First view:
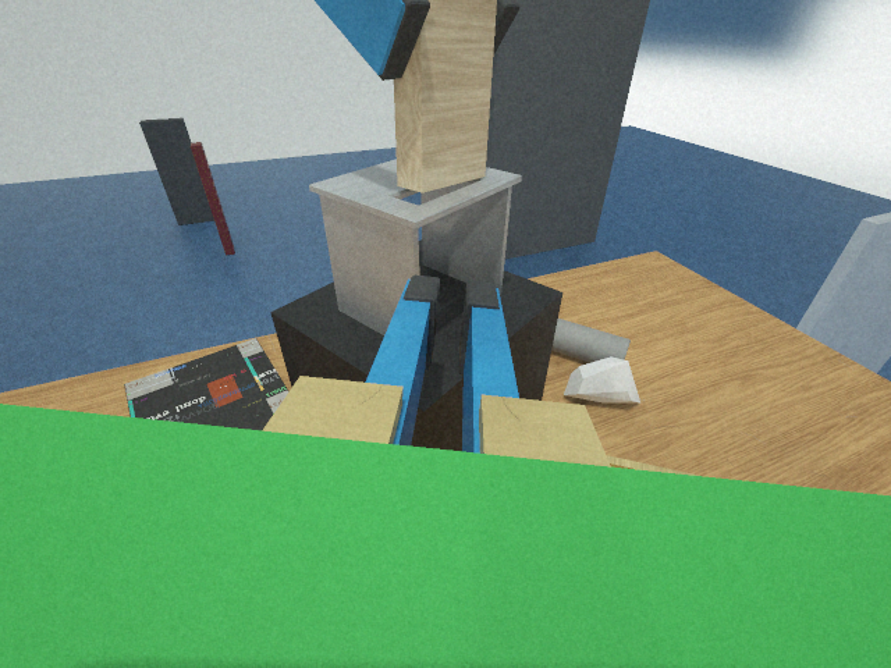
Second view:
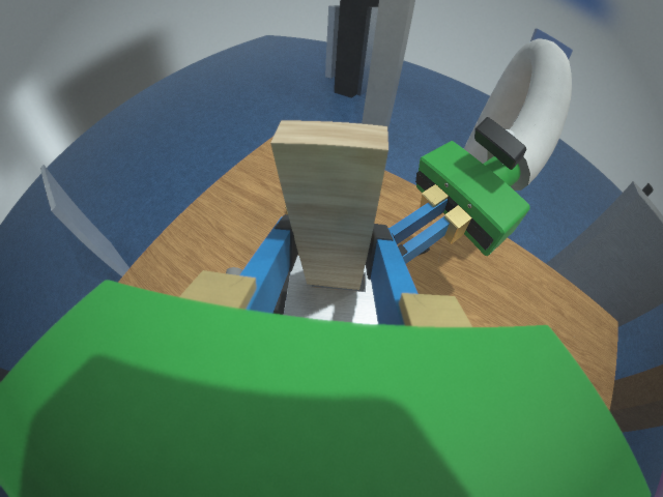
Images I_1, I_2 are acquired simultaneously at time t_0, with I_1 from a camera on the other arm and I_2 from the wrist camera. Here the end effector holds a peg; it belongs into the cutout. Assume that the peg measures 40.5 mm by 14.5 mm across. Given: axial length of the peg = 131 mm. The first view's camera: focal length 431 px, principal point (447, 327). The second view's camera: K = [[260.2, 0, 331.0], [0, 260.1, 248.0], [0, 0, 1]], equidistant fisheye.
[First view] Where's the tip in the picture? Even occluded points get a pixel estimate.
(443, 181)

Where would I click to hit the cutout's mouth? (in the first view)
(437, 187)

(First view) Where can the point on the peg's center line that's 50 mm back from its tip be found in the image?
(445, 42)

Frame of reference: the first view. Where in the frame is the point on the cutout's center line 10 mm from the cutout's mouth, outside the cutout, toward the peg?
(437, 163)

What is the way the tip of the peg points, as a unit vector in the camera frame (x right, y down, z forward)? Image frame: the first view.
[-0.02, 0.85, 0.53]

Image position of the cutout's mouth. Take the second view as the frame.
(338, 279)

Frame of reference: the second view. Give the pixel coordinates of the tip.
(334, 278)

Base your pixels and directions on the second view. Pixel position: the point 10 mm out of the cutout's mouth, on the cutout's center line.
(339, 274)

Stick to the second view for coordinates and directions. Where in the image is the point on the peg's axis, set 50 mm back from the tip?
(333, 246)

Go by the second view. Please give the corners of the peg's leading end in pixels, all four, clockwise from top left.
(309, 267), (361, 272), (359, 289), (306, 284)

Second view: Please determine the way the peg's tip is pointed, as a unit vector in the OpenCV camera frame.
[0.02, 0.49, 0.87]

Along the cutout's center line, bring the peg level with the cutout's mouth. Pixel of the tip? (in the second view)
(334, 279)

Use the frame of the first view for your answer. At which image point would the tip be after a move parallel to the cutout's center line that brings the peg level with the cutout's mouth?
(443, 185)

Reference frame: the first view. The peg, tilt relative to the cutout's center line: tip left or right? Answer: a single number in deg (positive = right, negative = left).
-1

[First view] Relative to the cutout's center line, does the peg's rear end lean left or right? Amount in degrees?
right, 1°

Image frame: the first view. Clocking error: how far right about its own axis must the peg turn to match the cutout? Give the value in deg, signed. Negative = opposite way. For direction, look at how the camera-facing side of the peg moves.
2

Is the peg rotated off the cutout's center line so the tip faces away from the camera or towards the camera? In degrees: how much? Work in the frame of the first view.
towards, 4°

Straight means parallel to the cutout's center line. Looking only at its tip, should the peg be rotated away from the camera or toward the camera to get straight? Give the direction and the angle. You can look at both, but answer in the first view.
Away from the camera, 4°

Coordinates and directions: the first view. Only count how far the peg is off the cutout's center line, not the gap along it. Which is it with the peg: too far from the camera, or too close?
Too far from the camera, 3 mm.

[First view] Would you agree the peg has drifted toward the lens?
No
